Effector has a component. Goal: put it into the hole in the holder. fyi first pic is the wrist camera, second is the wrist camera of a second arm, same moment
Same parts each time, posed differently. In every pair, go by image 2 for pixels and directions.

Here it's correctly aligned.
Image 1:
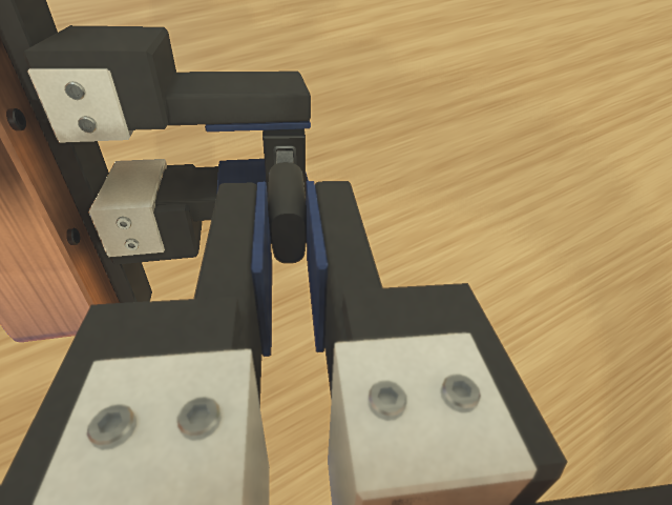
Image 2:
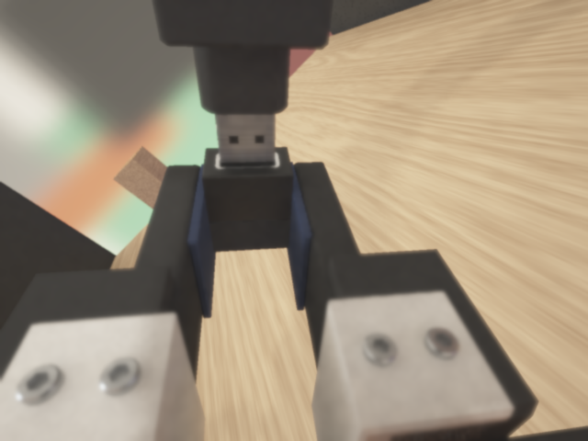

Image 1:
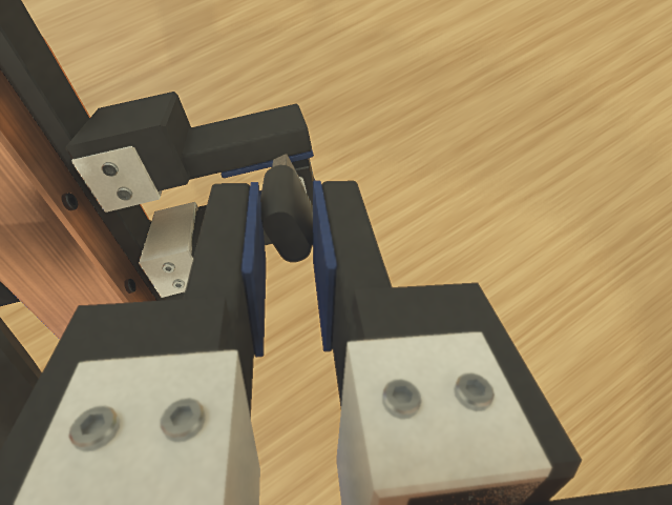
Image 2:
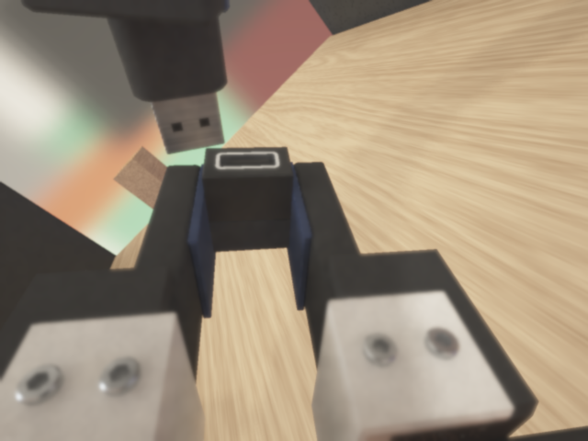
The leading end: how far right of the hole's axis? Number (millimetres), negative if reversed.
-10.9

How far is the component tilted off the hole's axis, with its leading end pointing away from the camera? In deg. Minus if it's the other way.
+1

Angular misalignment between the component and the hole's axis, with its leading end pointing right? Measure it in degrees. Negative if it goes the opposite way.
+3

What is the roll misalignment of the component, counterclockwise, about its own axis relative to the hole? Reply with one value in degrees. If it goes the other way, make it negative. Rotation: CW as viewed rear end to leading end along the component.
+14

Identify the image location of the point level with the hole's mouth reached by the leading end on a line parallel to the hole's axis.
(198, 161)

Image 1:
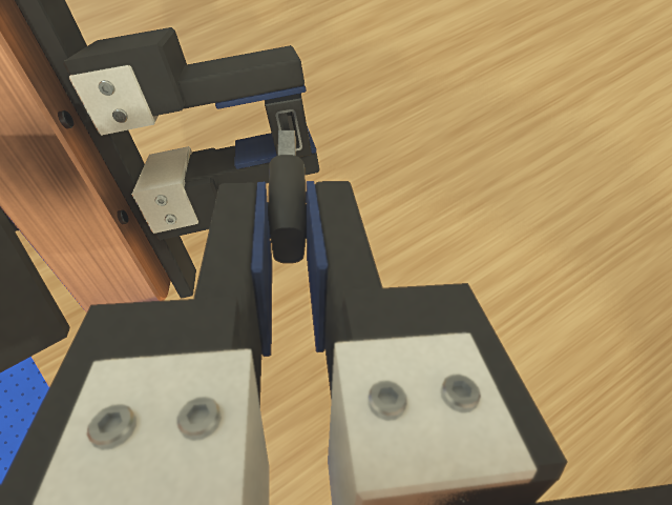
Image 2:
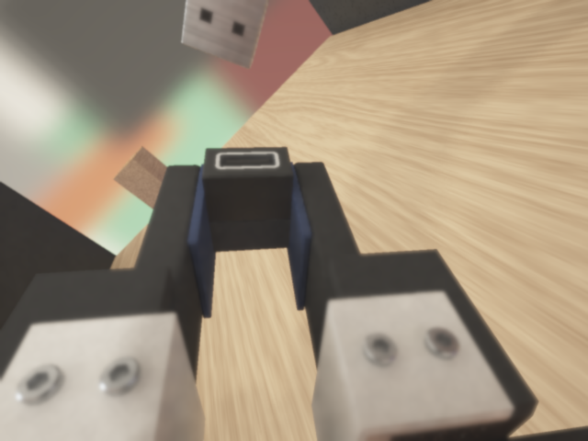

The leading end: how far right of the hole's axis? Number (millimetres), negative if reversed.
-4.2

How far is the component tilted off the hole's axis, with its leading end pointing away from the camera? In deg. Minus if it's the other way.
+5

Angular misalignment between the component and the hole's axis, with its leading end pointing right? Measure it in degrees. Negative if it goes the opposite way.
-16

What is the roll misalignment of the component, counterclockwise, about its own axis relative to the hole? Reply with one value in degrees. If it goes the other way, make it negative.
-10

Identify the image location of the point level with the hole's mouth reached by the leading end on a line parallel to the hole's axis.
(228, 161)

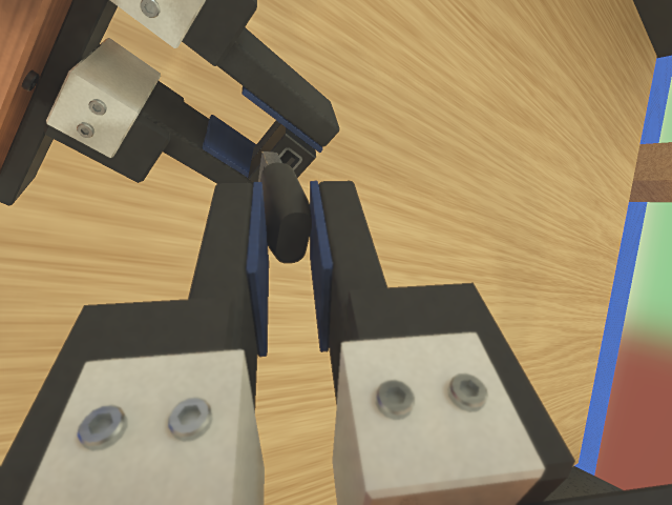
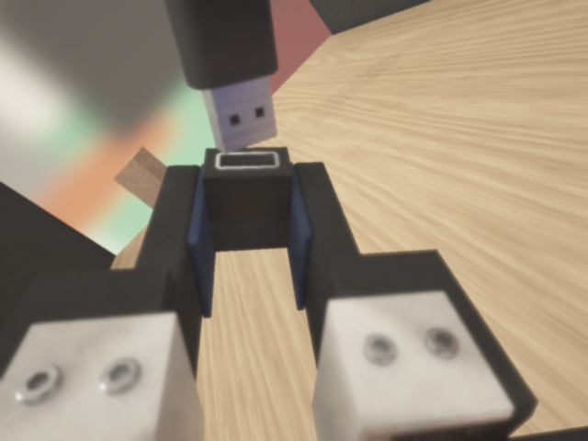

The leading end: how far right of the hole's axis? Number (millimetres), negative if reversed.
+0.2

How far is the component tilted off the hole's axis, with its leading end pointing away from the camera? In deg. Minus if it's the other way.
-10

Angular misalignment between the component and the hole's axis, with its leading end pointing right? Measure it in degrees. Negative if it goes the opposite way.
+8

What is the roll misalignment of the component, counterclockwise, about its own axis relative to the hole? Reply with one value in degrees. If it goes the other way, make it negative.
+28

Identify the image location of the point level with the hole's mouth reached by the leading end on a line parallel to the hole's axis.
(249, 172)

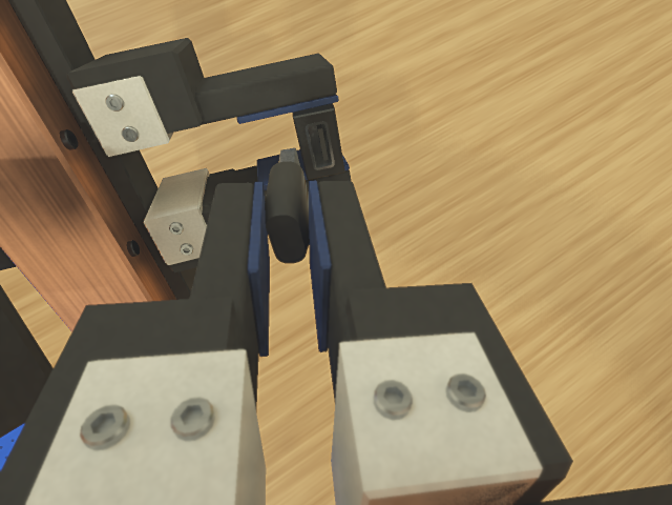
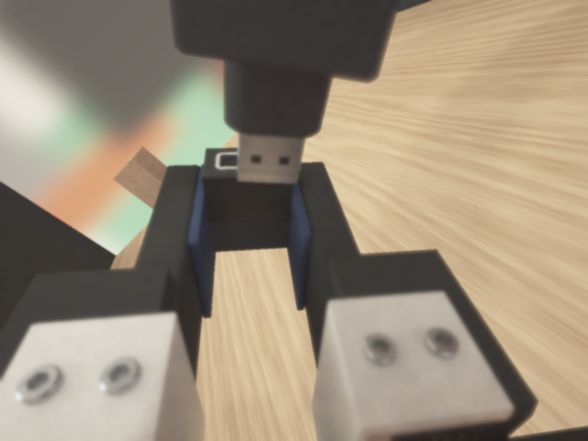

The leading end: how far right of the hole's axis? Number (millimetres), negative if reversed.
+4.0

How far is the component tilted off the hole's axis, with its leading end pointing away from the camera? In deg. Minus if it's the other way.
+5

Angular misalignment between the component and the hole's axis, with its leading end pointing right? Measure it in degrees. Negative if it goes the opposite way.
-5

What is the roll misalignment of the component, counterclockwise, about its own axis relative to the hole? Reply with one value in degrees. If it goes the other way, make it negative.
-1

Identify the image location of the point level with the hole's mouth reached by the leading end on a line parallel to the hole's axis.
(266, 184)

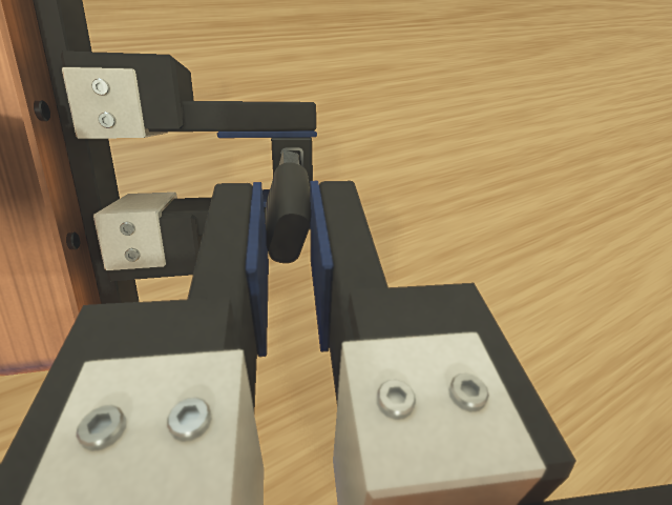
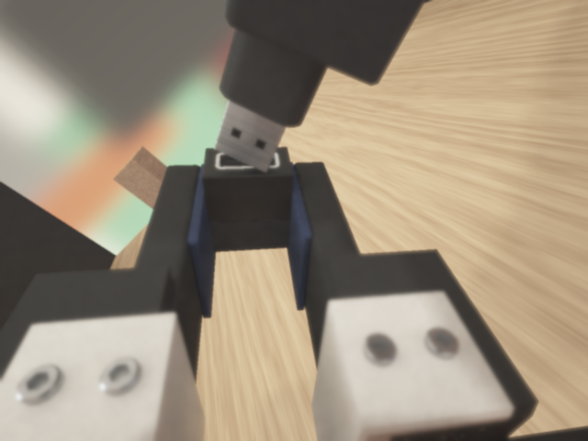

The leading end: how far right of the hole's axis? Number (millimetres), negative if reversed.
-1.0

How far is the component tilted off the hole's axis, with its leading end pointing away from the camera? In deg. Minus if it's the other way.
0

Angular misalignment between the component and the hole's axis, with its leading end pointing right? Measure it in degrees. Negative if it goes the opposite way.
-20

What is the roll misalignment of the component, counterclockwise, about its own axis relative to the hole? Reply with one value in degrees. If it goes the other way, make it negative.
-17

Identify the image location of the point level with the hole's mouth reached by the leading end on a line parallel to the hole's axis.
(243, 165)
